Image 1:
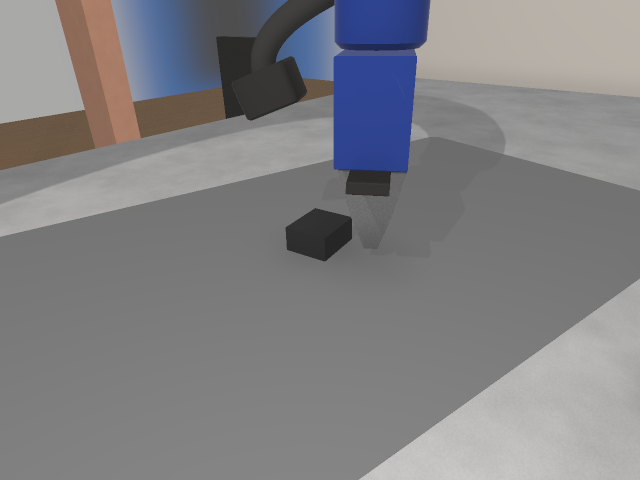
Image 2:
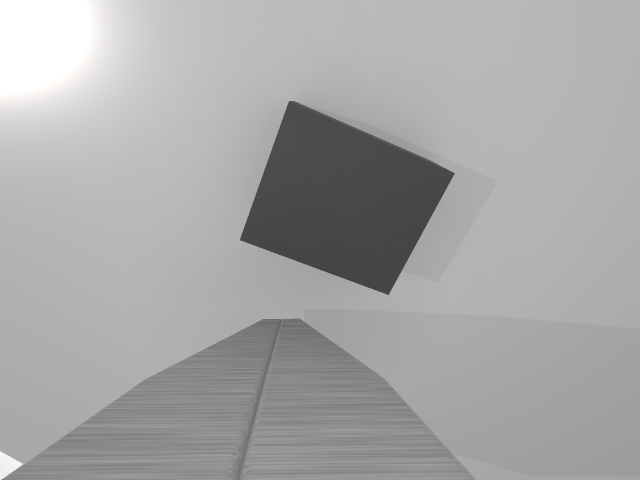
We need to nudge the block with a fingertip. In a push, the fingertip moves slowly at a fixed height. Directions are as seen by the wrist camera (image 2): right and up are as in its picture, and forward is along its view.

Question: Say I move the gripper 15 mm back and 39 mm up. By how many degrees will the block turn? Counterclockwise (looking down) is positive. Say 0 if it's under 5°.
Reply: -42

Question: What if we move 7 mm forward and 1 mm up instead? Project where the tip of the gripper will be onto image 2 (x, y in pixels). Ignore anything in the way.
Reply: [283, 322]

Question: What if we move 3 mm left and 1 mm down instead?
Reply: [272, 333]

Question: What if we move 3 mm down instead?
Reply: [282, 341]

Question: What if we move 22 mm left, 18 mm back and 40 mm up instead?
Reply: [173, 166]

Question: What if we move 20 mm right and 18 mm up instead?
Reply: [355, 263]
